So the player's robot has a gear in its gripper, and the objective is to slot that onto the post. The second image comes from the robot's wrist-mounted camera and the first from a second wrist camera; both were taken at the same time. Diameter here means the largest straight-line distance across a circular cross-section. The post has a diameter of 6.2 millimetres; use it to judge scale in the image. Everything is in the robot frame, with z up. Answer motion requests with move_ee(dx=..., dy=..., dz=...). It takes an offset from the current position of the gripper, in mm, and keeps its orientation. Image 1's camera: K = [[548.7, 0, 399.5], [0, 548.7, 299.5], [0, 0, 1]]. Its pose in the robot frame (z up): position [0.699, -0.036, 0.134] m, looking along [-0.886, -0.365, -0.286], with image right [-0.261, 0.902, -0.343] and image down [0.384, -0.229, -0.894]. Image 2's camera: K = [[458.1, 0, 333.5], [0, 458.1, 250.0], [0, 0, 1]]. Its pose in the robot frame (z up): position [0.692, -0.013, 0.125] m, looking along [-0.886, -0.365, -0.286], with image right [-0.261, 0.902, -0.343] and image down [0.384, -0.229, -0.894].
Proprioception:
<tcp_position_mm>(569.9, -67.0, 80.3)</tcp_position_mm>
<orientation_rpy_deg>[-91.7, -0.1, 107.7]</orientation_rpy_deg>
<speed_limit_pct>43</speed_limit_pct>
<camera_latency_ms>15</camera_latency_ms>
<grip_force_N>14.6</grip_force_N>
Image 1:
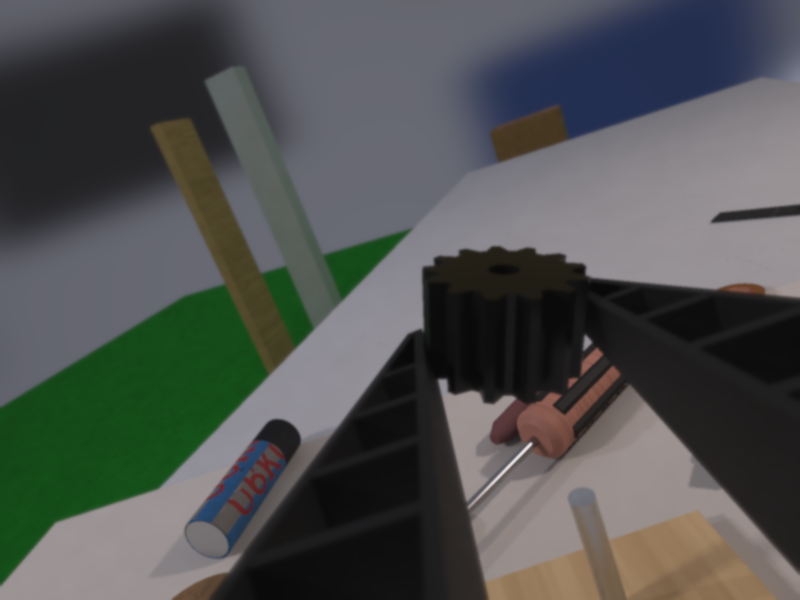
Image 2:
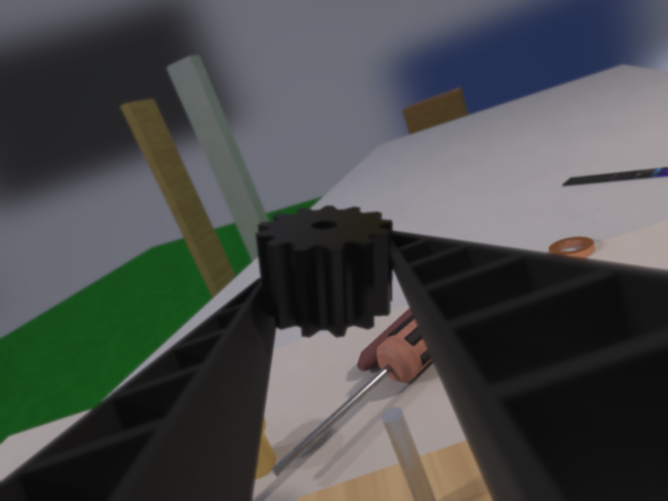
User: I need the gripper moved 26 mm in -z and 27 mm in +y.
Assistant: move_ee(dx=0.0, dy=27.0, dz=-26.0)
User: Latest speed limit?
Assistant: 43%
